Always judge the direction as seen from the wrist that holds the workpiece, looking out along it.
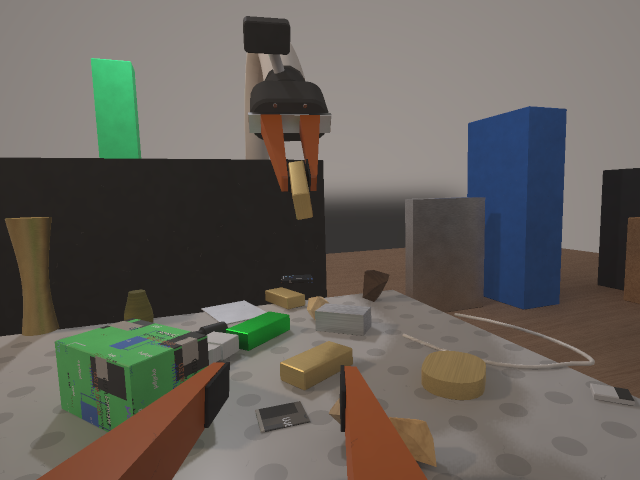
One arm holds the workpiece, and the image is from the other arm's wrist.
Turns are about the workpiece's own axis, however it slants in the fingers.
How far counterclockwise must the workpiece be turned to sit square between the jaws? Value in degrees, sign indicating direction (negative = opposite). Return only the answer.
10
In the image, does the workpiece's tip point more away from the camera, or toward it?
Toward
